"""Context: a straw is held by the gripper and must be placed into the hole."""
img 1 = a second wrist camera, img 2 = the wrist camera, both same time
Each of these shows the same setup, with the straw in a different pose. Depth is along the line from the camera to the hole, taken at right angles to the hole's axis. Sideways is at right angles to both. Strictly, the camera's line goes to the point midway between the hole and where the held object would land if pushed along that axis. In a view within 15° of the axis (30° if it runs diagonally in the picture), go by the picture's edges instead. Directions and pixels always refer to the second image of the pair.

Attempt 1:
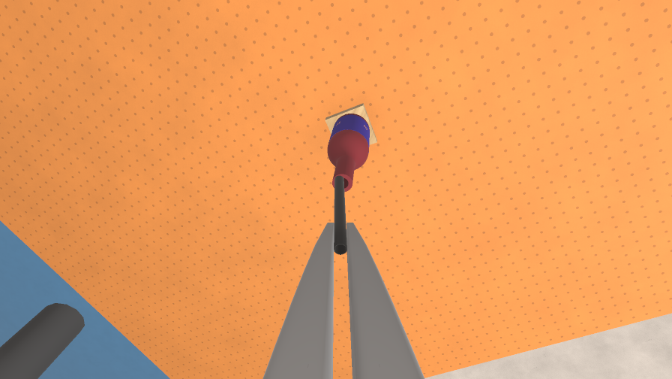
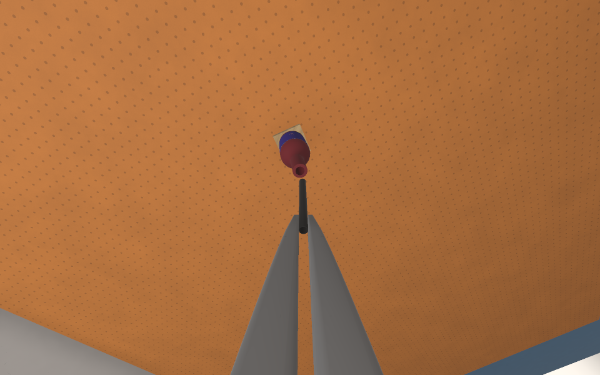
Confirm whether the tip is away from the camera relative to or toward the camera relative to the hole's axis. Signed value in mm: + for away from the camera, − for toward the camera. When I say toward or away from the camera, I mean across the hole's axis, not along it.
7.3

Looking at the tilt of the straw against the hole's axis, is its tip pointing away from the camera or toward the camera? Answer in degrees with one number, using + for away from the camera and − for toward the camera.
-1

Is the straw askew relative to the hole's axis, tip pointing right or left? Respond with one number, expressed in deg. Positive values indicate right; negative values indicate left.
6
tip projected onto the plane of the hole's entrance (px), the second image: [301, 178]
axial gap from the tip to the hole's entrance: 8.6 mm

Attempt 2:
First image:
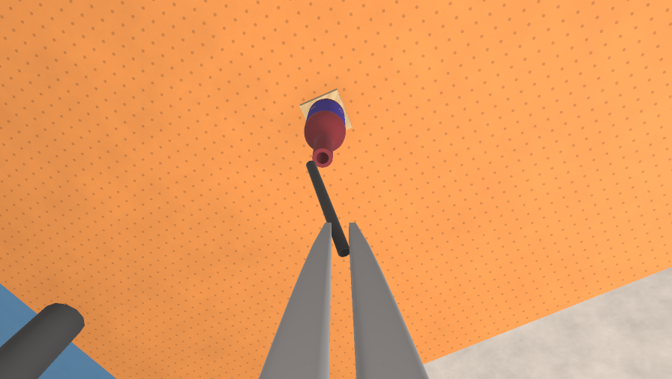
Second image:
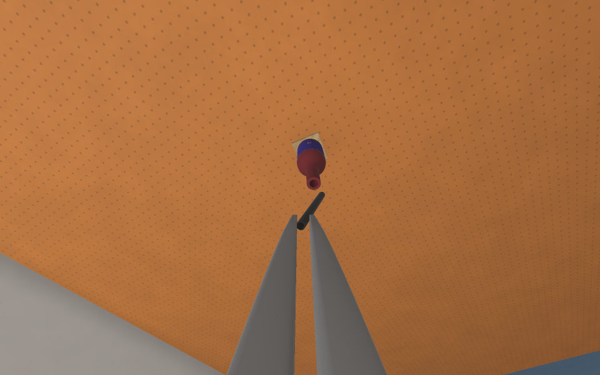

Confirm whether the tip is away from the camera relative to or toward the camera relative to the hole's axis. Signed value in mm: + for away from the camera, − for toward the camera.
3.9

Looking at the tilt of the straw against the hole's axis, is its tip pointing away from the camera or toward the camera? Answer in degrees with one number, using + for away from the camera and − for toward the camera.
14

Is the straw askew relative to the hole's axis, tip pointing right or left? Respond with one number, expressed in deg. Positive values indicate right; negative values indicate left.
14
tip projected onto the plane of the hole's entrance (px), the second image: [320, 186]
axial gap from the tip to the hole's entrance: 17.9 mm

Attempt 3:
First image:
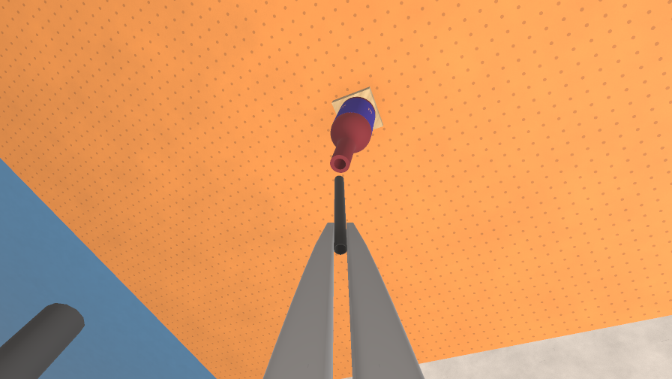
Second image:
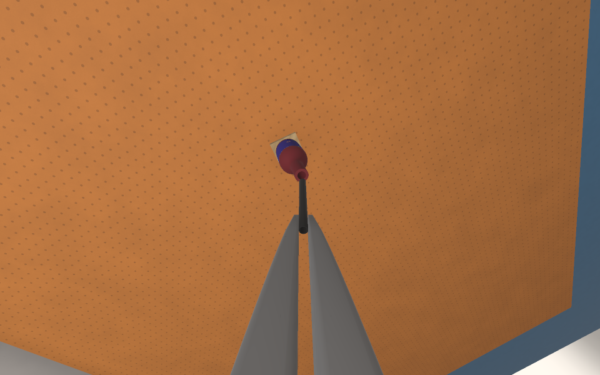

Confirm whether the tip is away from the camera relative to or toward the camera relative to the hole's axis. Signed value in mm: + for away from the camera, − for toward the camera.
-2.2

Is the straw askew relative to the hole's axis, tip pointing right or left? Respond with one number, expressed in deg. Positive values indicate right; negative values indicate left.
11
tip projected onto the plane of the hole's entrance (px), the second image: [298, 174]
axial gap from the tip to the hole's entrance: 19.7 mm

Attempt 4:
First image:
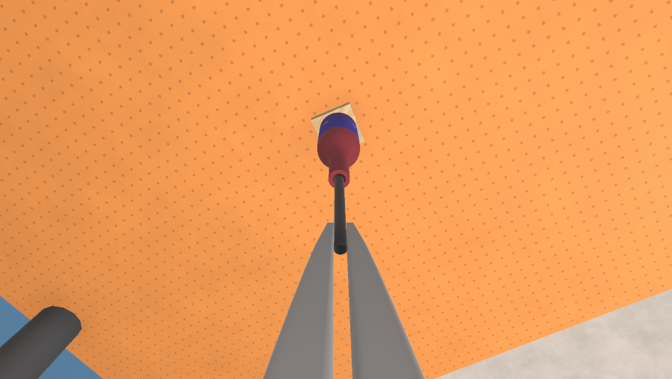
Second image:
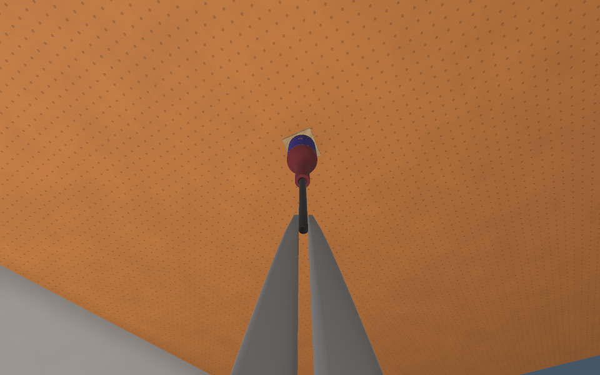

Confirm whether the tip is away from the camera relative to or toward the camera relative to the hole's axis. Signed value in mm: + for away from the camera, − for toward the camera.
0.0

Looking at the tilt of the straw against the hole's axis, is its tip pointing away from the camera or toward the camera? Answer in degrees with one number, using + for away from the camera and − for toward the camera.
0

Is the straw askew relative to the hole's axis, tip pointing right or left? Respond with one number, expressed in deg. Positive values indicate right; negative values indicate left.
0
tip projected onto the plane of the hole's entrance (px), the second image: [302, 181]
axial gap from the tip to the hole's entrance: 0.4 mm

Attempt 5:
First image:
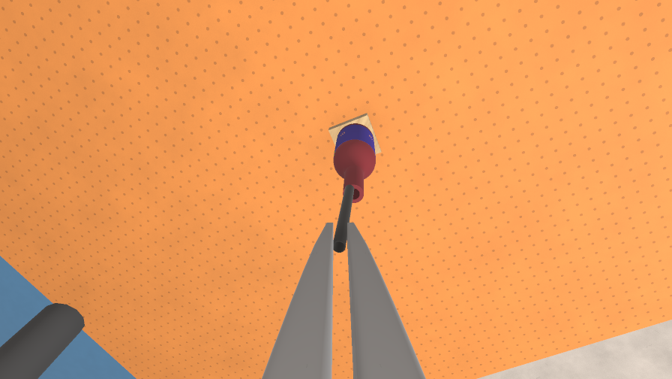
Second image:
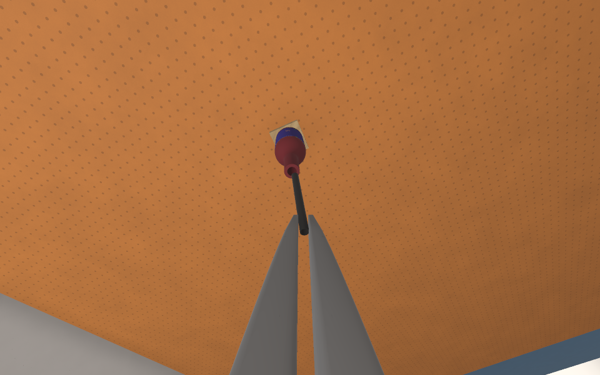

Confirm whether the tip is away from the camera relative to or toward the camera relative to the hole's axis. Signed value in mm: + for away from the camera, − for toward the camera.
4.1

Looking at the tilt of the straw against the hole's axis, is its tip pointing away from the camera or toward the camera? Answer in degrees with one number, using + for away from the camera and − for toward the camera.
-7

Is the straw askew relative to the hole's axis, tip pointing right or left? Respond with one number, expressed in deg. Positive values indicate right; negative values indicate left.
-2
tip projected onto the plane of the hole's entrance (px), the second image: [294, 175]
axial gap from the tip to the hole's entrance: 0.5 mm
